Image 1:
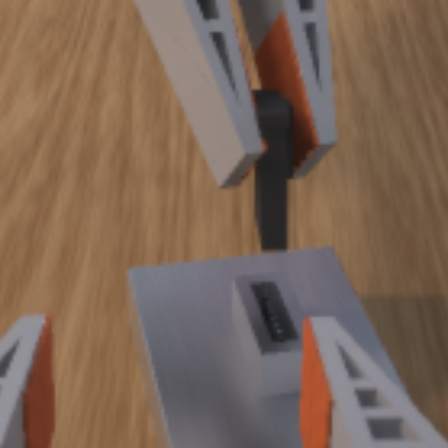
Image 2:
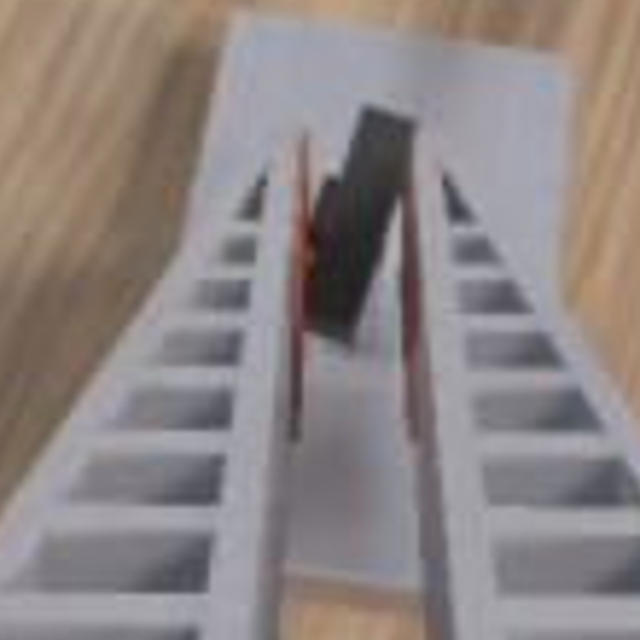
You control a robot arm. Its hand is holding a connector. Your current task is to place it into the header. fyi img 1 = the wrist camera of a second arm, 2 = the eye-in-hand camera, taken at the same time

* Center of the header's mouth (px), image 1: (274, 310)
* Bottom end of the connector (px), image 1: (271, 234)
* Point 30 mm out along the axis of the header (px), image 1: (281, 165)
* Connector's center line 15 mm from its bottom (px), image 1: (270, 152)
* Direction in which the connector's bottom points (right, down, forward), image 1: [0.04, 0.94, 0.33]
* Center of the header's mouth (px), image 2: (361, 256)
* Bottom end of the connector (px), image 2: (356, 257)
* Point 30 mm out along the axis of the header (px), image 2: (378, 124)
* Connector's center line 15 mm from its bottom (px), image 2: (357, 231)
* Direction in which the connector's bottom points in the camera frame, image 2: [0.00, 0.30, 0.95]
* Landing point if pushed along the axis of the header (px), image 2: (350, 305)
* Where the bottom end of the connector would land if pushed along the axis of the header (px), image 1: (268, 291)

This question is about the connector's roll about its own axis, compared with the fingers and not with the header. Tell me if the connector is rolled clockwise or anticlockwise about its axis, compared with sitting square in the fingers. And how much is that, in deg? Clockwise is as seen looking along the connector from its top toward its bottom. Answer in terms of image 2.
18° clockwise

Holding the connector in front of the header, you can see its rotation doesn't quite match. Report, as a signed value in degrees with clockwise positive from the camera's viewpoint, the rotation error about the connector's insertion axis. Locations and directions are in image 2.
+10 degrees

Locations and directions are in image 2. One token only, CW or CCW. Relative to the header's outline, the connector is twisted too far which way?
CW

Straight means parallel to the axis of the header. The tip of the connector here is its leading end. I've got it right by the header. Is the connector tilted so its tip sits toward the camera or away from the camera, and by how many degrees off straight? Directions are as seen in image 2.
Tip away from the camera, 15°

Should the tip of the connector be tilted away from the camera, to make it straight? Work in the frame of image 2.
No

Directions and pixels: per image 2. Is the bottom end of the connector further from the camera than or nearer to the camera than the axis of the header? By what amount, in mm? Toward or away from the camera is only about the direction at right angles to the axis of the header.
5.6 mm nearer

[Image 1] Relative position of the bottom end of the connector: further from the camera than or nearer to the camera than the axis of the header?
Further

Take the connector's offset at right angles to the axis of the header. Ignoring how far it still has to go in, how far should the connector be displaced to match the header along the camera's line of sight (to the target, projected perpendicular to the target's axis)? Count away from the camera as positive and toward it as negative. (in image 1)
-5.5 mm
